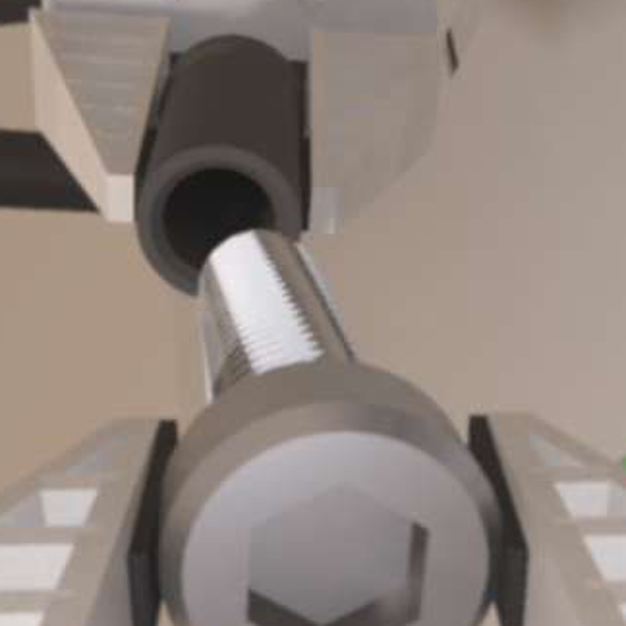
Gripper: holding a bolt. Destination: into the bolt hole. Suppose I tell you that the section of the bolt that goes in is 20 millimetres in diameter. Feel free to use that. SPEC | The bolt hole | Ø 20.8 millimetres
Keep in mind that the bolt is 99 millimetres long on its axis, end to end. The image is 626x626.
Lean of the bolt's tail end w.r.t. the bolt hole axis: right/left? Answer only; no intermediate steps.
right
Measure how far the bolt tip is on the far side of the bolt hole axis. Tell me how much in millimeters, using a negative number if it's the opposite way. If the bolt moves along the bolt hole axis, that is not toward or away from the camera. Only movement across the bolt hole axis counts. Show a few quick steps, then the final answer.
Leading end at [259, 288], bolt hole at [218, 226]
Gap along the axis ≈ 27.8 mm
Pushed straight in, it lands at [262, 221]
Its miss has a component of 9.3 px toward the camera
Scale that way ≈ 5.23 px/mm
Offset = 9.3 / 5.23 = 1.8 mm
=> -1.8
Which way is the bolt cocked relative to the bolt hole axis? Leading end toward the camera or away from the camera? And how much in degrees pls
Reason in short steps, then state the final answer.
Leading end at [259, 288]
50 mm back along its center line: [287, 391]
If it were straight, that would be at [250, 457]
The difference has a component of 64.7 px toward the camera
At about 6.82 px/mm, that's 64.7 / 6.82 = 9.5 mm
Its tail end leans asin(9.5 / 50) = 11° that way, so its leading end points away from the camera
=> away, 11°
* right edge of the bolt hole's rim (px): [276, 232]
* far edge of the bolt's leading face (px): [254, 342]
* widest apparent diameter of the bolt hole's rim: 116 px
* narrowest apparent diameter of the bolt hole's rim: 107 px
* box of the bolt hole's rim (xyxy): [161, 171, 276, 279]
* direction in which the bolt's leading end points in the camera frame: [-0.12, -0.39, 0.91]
